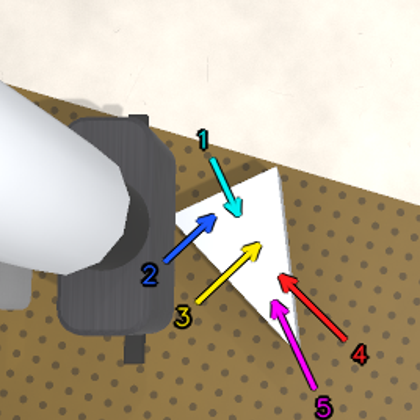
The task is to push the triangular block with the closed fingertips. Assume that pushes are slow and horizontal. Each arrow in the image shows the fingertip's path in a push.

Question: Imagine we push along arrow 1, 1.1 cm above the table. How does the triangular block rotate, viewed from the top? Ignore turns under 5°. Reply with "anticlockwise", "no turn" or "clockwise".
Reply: no turn
